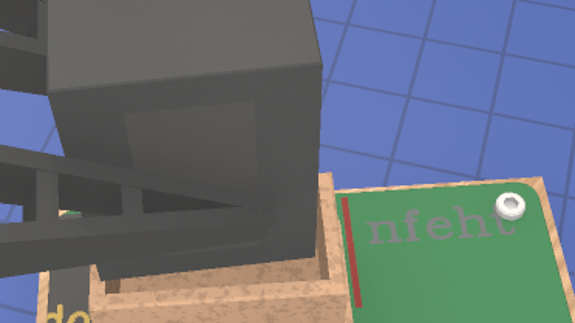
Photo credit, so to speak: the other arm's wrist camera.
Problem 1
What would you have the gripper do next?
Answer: Roll the grasped cassette 3 degrees clockwise, as seen from its top. Shift the grasped cassette 1.4 mm right and 1.4 mm to the near side. Then push it straight in.
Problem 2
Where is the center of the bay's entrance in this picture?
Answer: (215, 237)
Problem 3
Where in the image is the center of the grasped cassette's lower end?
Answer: (203, 224)
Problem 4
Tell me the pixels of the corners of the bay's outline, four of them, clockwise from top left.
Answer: (107, 197), (318, 183), (329, 279), (104, 294)
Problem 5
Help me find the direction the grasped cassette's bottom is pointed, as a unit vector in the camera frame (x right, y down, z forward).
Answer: [0.02, 0.58, 0.82]
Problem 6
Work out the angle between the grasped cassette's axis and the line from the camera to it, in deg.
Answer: 34
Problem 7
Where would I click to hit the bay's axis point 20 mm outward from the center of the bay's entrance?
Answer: (206, 149)
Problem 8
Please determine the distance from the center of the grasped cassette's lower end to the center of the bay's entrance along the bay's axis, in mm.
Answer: 1.4
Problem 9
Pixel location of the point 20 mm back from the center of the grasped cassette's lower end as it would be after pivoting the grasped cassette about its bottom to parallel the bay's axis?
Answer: (193, 135)
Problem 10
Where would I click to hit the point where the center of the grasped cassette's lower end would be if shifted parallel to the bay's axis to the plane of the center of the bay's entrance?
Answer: (204, 230)
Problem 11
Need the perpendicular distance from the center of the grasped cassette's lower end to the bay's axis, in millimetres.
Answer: 2.0
